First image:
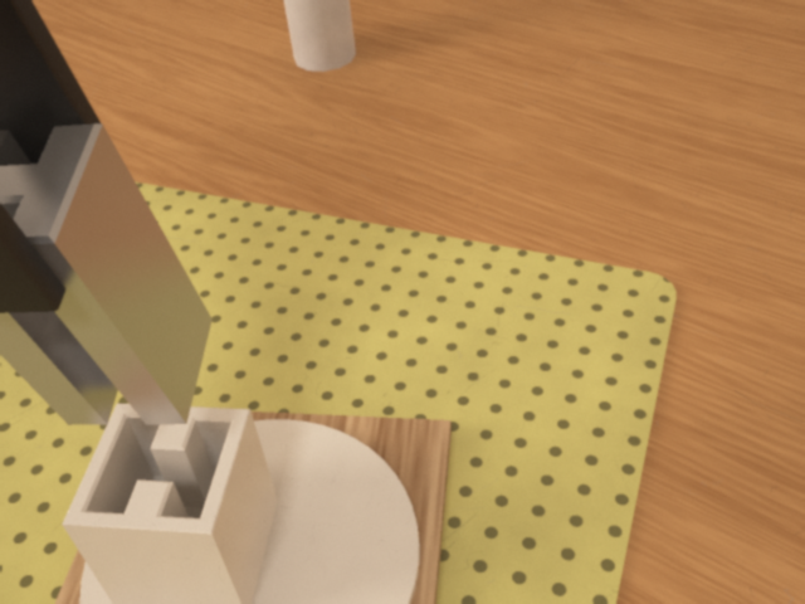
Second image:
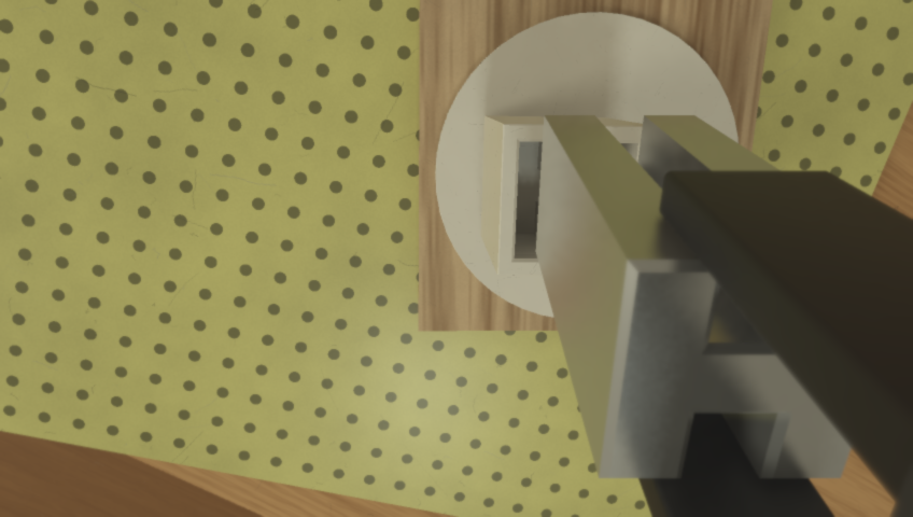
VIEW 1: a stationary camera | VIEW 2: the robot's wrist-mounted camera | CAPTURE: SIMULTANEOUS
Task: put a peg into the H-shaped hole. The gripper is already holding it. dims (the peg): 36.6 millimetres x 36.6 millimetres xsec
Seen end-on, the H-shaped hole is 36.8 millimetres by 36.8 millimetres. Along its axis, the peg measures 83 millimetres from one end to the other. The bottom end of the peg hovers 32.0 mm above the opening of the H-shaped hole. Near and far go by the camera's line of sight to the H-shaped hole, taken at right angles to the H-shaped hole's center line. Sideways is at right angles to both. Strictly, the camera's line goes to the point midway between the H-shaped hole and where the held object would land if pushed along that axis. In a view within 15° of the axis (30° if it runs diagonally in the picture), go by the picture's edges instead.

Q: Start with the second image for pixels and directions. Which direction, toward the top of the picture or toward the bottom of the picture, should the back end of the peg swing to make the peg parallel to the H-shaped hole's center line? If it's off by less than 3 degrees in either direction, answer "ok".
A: up

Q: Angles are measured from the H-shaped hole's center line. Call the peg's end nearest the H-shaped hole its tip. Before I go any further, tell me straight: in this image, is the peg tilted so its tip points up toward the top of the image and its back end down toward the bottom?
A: Yes

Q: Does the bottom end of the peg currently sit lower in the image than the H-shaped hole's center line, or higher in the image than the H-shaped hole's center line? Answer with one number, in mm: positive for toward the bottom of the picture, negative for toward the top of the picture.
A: -9.1

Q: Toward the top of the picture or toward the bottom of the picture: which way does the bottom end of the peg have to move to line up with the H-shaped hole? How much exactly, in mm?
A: down, 9.1 mm

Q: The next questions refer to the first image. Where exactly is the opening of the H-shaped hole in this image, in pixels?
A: (160, 463)

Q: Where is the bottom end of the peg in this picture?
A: (144, 372)

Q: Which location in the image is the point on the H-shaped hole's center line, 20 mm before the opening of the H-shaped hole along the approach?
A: (143, 424)

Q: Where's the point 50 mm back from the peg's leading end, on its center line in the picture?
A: (68, 270)

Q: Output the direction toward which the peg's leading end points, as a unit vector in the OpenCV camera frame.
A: [0.14, 0.59, 0.80]

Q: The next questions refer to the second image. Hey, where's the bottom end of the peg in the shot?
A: (610, 185)

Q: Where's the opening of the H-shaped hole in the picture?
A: (575, 202)

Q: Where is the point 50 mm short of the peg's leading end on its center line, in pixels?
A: (671, 274)

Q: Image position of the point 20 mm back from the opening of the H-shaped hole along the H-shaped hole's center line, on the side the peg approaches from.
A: (593, 215)

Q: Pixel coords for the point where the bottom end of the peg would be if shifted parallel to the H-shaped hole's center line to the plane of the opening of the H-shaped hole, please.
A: (579, 169)

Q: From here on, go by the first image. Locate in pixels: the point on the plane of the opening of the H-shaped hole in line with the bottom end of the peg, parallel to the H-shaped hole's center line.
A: (171, 437)

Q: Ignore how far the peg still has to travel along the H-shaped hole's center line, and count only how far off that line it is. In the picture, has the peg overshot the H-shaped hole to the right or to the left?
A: It has overshot to the right.

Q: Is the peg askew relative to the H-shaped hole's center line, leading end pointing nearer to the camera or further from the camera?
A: further
